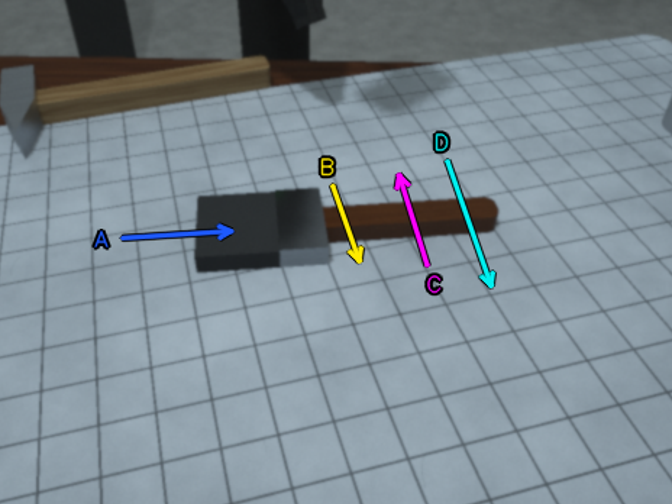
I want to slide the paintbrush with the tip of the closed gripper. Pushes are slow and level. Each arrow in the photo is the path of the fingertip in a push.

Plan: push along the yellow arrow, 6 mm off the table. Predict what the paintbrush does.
It slides, and turns clockwise by about 25° (seen from above).
